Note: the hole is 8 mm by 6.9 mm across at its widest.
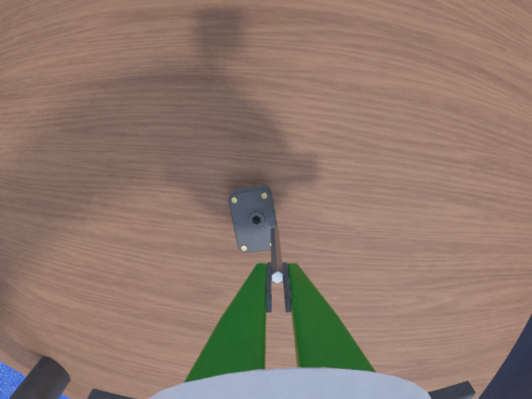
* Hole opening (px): [256, 220]
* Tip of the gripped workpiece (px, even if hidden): [274, 231]
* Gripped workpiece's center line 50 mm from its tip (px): [276, 257]
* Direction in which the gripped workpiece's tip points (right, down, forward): [0.00, -0.21, 0.98]
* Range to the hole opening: 22.7 cm
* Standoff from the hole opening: 10.2 mm
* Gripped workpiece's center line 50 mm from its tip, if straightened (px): [273, 262]
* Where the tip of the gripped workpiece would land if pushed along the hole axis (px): [274, 226]
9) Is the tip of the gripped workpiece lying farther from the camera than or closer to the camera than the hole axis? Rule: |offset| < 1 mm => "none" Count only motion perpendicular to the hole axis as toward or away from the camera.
Farther
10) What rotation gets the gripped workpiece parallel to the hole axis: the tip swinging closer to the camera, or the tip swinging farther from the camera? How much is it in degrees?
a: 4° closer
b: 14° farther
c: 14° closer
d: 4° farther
a
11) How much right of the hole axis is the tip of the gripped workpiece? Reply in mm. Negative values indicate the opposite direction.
14.9
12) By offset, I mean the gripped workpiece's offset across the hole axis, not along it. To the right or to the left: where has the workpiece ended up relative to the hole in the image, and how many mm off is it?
To the right, 14.9 mm
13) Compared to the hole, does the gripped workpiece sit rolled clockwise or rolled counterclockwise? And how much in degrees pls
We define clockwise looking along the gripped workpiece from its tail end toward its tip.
Can't tell exactly from this view: somewhere between 26° clockwise and 2° counterclockwise. A closer look or another angle would help.
